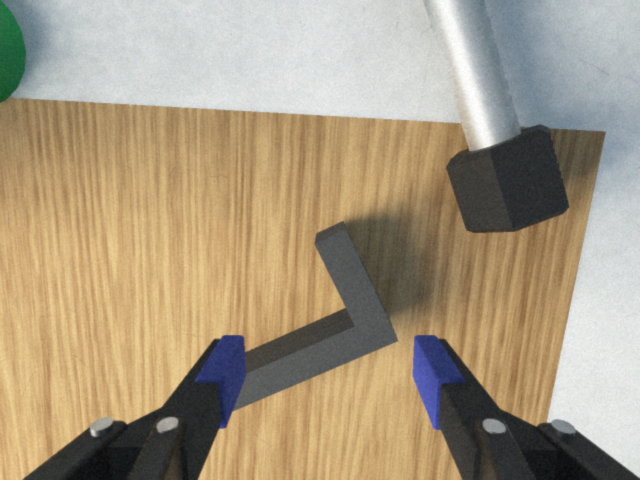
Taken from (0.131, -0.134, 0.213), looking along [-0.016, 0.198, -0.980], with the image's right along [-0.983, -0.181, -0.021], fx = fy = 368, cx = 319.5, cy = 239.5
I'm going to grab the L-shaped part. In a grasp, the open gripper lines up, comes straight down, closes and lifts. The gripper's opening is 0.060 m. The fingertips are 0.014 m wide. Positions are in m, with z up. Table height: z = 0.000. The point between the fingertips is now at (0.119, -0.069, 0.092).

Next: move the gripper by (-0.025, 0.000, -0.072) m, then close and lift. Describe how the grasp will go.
It's held firmly, and lifts cleanly.

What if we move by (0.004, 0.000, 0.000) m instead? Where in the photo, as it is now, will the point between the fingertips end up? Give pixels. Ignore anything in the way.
(317, 355)

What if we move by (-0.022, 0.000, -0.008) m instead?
(386, 355)

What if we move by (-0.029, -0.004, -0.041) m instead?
(391, 315)

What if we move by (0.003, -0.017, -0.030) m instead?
(330, 283)

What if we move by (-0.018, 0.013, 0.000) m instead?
(370, 398)

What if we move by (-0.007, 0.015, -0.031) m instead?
(338, 354)

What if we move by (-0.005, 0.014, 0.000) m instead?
(334, 392)

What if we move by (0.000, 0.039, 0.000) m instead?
(309, 450)
